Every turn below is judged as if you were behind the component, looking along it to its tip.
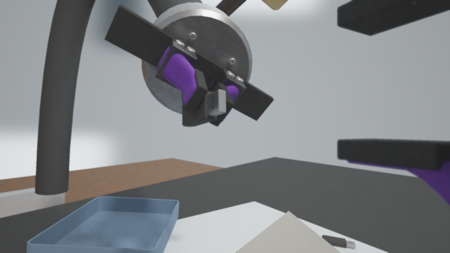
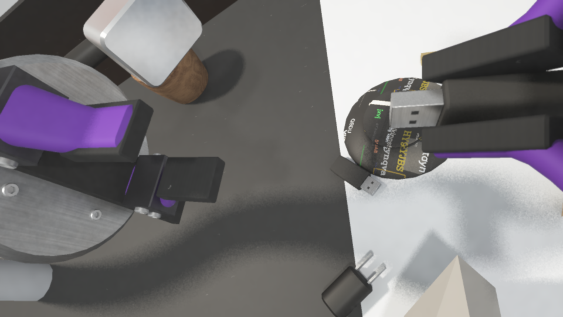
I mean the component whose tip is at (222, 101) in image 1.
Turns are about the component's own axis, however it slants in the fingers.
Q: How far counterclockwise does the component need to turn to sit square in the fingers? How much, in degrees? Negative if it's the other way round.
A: 20

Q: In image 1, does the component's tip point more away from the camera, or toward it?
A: Toward
